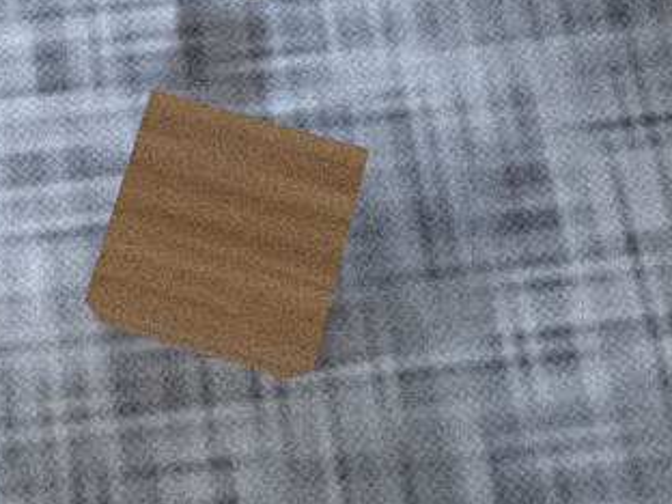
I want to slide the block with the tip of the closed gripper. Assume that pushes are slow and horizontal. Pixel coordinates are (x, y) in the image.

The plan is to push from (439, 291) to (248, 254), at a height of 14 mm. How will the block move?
It slides along with almost no turn.
